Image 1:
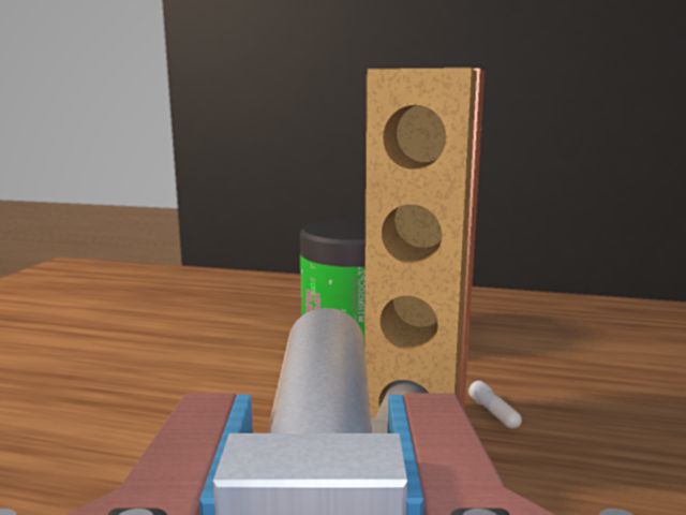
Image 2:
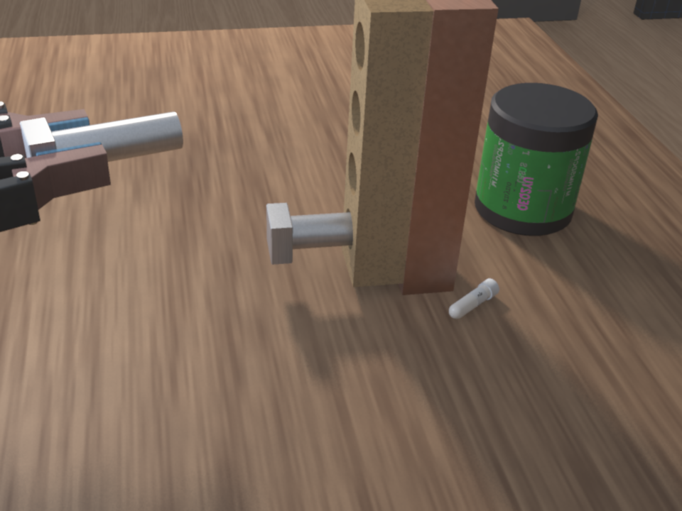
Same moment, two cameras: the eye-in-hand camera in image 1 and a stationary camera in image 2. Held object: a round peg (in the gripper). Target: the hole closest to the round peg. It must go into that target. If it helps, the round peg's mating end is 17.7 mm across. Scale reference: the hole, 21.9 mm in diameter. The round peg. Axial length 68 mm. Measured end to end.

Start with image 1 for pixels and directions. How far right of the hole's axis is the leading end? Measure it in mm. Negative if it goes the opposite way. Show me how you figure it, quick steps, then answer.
Leading end at (326, 344), hole at (411, 234)
Gap along the axis ≈ 85.0 mm
Pushed straight in, it lands at (397, 253)
Its miss has a component of 13.3 px left
Scale that way ≈ 2.75 px/mm
Offset = 13.3 / 2.75 = 4.8 mm
Answer: -4.8
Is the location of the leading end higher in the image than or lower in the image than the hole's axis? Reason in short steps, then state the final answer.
Leading end at (326, 344), hole at (411, 234)
Gap along the axis ≈ 85.0 mm
Pushed straight in, it lands at (397, 253)
Its miss has a component of 20.1 px down in the image
Scale that way ≈ 2.7 px/mm
Offset = 20.1 / 2.7 = 7.4 mm
Answer: lower
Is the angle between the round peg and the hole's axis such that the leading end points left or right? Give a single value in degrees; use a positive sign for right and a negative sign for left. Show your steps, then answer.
Leading end at (326, 344)
50 mm back along its center line: (317, 475)
If it were straight, that would be at (227, 469)
The difference has a component of 85.9 px right
At about 6.19 px/mm, that's 85.9 / 6.19 = 13.9 mm
Its tail end leans asin(13.9 / 50) = 16° that way, so its leading end points left
Answer: -16
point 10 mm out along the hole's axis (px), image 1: (406, 240)
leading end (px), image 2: (177, 130)
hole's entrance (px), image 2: (355, 113)
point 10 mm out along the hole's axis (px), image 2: (335, 114)
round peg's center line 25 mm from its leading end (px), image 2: (124, 139)
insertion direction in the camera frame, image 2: [0.98, -0.07, 0.16]
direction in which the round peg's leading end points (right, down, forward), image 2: [0.90, -0.23, 0.38]
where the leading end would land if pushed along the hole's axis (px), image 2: (353, 122)
